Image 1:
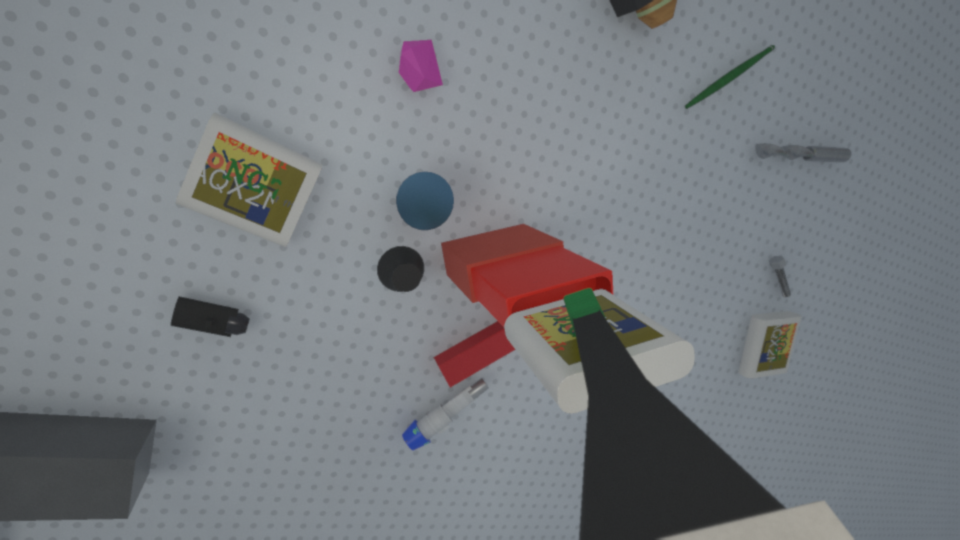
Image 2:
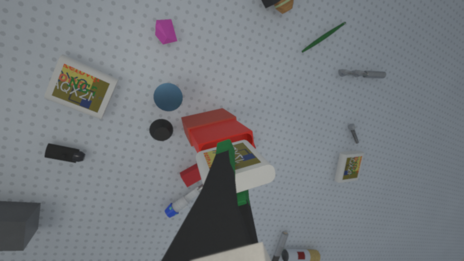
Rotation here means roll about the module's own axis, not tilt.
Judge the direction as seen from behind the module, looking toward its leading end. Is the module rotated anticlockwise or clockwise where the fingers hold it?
clockwise
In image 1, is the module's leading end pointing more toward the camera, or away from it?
away
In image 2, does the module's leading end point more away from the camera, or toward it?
away
